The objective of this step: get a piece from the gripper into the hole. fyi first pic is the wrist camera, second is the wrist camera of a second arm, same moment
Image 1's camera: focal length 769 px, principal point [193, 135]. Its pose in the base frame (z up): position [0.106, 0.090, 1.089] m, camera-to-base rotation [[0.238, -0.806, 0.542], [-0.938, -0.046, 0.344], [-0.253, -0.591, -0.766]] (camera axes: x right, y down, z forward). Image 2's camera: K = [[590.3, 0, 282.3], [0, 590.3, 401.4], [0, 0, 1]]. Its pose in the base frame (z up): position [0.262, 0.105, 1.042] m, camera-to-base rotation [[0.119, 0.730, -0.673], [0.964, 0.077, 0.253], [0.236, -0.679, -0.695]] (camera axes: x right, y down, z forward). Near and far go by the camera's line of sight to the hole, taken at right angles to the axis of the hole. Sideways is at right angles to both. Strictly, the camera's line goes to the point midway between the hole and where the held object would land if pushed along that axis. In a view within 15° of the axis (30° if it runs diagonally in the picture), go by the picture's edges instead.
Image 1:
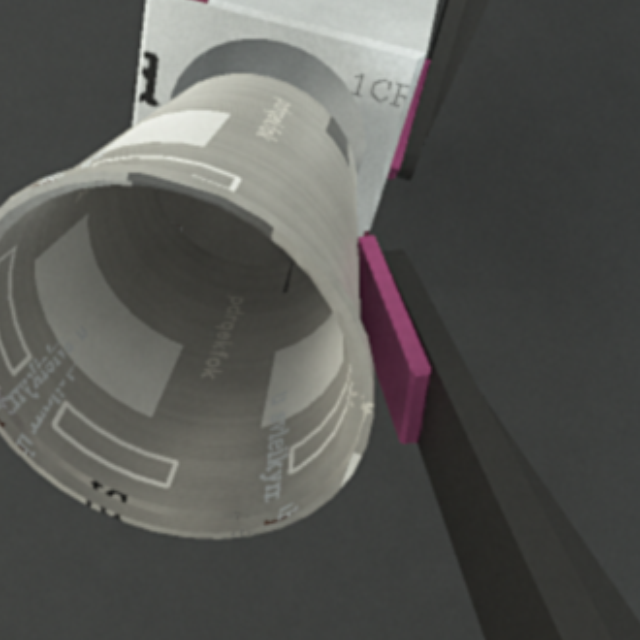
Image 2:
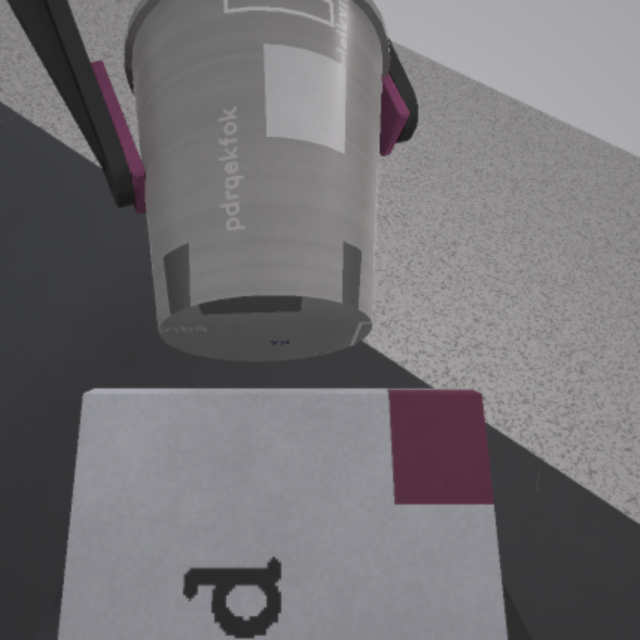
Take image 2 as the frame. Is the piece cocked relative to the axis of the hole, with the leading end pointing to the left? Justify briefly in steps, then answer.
Leading end at [266, 333]
50 mm back along its center line: [258, 95]
If it were straight, that would be at [268, 113]
The difference has a component of 9.1 px to the left
At about 4.87 px/mm, that's 9.1 / 4.87 = 1.9 mm
Its tail end leans asin(1.9 / 50) = 2° that way, so its leading end points to the right
=> No

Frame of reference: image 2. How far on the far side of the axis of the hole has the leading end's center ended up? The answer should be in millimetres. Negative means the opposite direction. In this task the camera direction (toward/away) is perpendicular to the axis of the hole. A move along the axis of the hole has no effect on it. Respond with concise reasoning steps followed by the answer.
Image 2: leading end at [266, 333], hole at [275, 430]
Image 1: leading end at [248, 175], hole at [262, 133]
Let g be the gap along the axis, d the offset away from image 2's camera, and s the offset to the right in image 2
s ≈ -1.8 mm
In image 2 it looks 17.9 mm out along the axis: 0.97 g - 0.24 d = 17.9
In image 1 it looks 7.9 mm out along the axis: 0.52 g + 0.82 d + 0.23 s = 7.9
Solving: g = 18.1 mm, d = -1.4 mm
=> -1.4

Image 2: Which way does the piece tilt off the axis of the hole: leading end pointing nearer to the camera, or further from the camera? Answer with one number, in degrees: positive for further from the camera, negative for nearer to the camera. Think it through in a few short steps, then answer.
Leading end at [266, 333]
50 mm back along its center line: [258, 95]
If it were straight, that would be at [268, 113]
The difference has a component of 19.0 px nearer to the camera
At about 3.76 px/mm, that's 19.0 / 3.76 = 5.1 mm
Its tail end leans asin(5.1 / 50) = 6° that way, so its leading end points further from the camera
=> 6
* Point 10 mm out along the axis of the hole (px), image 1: [249, 157]
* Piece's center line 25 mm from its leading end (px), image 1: [213, 243]
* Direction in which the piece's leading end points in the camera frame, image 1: [0.28, -0.38, 0.88]
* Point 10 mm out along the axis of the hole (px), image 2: [275, 377]
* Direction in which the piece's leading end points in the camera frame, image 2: [0.04, 0.98, -0.19]
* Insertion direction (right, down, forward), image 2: [0.00, 0.96, -0.29]
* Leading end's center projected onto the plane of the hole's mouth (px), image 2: [265, 428]
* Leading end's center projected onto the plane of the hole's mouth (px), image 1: [272, 130]
